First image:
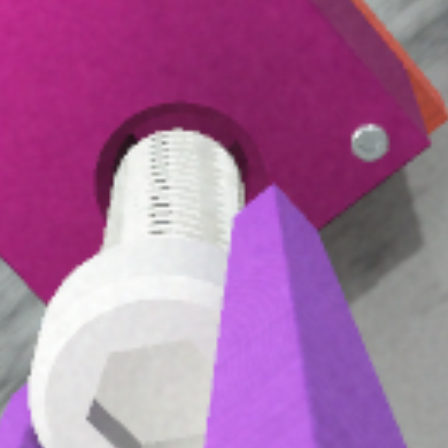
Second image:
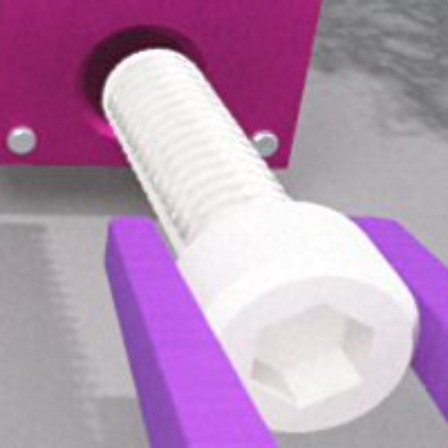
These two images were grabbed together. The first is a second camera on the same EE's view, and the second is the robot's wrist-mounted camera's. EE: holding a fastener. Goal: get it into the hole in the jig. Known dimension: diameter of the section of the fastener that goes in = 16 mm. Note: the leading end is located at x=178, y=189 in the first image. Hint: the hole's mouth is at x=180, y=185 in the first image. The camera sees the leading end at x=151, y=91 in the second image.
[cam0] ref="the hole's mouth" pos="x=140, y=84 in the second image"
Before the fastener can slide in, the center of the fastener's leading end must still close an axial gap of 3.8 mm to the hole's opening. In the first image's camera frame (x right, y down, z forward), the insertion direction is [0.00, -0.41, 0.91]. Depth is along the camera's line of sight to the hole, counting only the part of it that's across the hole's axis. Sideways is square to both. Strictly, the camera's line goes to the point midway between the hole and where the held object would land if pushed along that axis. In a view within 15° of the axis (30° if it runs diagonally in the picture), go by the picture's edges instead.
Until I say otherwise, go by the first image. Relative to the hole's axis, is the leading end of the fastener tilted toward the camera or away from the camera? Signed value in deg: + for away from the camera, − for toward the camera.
0.0
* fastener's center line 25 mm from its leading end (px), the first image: x=172, y=269
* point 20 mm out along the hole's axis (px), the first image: x=176, y=246
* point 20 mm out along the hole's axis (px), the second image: x=181, y=153
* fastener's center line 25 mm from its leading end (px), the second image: x=207, y=184
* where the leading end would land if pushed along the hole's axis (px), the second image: x=144, y=79
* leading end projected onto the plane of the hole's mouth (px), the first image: x=179, y=178
